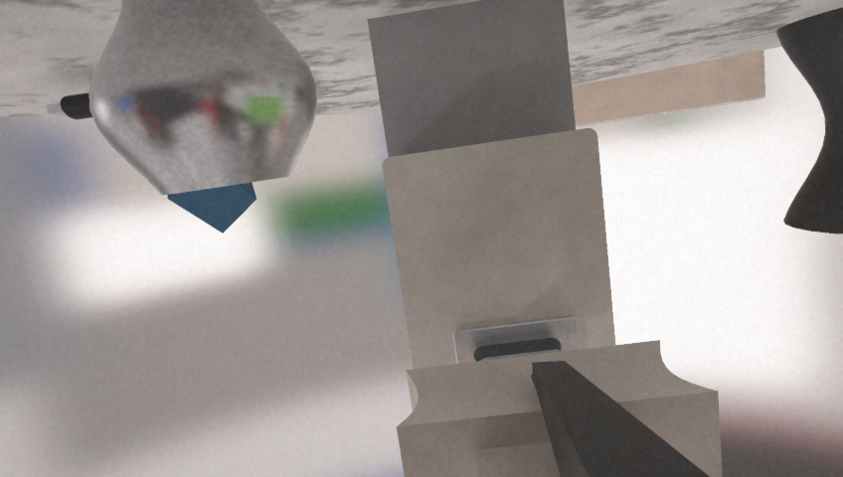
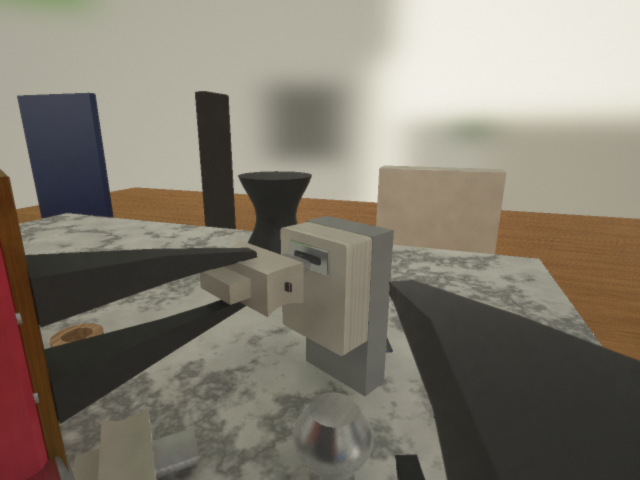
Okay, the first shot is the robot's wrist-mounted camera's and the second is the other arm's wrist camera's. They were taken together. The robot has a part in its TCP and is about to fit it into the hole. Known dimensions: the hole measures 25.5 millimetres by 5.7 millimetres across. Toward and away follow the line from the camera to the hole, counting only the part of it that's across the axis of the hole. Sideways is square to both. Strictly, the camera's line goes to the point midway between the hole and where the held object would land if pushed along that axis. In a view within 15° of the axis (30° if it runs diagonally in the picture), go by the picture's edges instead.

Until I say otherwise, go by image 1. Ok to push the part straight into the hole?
Yes. It's lined up and straight, so slide it straight in.

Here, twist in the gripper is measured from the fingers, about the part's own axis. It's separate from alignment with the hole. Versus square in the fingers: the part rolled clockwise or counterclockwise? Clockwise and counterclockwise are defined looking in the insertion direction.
Counterclockwise

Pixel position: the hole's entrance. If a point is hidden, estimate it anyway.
(517, 351)

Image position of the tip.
(521, 362)

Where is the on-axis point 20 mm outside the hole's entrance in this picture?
(528, 381)

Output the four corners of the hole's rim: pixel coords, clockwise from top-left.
(473, 347), (559, 336), (561, 355), (475, 365)

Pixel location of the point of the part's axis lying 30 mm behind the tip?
(542, 418)

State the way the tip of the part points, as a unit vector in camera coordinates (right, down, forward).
[0.04, -0.17, 0.98]

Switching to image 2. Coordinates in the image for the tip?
(297, 260)

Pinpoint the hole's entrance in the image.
(307, 257)

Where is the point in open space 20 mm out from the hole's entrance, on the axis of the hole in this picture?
(283, 265)

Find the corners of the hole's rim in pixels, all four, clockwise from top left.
(294, 249), (321, 258), (320, 266), (294, 257)

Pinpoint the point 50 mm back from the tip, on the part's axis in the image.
(230, 281)

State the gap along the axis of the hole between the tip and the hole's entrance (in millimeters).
8.4 mm

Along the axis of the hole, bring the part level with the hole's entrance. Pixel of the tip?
(307, 257)

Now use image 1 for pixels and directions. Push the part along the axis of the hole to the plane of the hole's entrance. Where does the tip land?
(517, 350)
